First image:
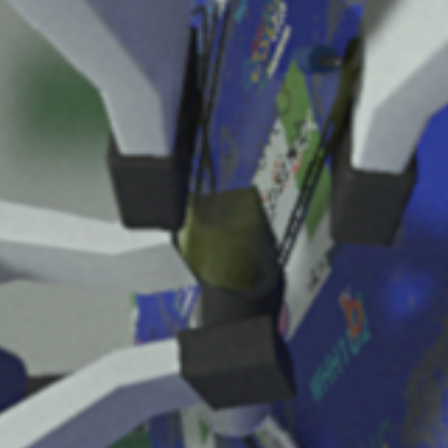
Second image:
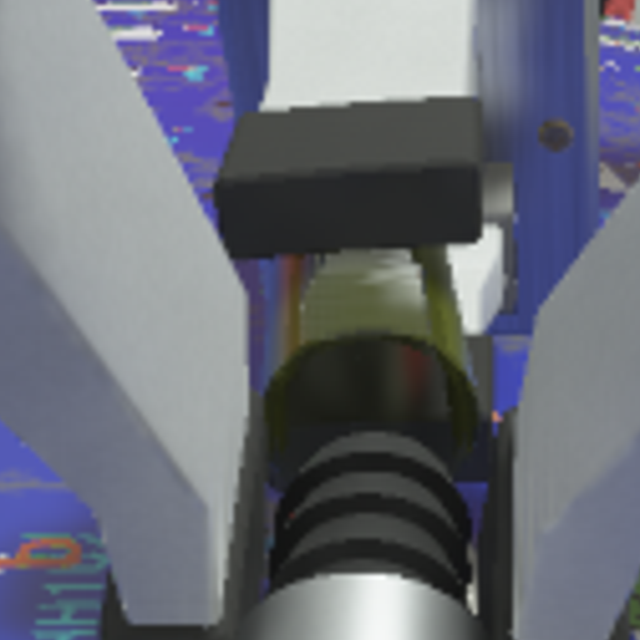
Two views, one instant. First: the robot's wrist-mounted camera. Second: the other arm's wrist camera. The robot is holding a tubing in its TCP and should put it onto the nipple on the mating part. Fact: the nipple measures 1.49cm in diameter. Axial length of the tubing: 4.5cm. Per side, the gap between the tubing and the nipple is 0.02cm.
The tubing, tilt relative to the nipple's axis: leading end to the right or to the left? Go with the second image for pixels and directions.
right

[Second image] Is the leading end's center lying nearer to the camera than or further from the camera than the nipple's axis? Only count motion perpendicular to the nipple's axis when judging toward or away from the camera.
nearer

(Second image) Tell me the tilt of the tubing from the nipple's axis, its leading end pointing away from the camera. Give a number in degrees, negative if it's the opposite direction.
-6

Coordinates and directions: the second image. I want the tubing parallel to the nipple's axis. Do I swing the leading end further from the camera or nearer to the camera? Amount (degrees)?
further, 6°
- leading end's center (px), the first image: (235, 242)
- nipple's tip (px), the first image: (245, 267)
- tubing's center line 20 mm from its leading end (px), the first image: (255, 163)
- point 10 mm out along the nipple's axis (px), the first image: (248, 238)
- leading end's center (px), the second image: (369, 423)
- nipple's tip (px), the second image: (375, 492)
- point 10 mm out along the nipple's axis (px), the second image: (381, 423)
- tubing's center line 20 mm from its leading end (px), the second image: (363, 327)
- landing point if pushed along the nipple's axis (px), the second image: (364, 473)
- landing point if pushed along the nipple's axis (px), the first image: (234, 263)

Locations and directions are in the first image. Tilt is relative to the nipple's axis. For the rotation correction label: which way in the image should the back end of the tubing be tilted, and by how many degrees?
Left, 6°

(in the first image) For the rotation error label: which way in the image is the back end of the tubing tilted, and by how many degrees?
Right, 6°

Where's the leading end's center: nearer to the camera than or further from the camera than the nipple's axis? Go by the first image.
further
